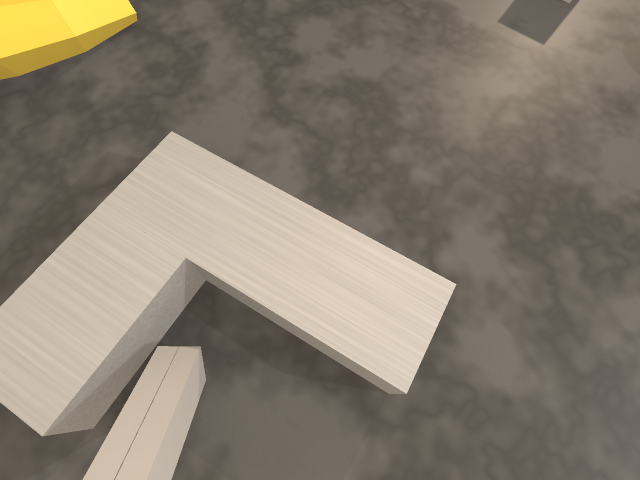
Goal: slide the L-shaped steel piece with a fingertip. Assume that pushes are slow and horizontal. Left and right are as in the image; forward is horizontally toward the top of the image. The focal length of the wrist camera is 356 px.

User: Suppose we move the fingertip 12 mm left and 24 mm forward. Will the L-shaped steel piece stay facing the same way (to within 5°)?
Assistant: No

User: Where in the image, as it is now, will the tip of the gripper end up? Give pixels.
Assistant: (154, 273)

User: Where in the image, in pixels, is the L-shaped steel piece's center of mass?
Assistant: (218, 274)

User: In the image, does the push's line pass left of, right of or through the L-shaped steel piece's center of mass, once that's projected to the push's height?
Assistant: Left of it
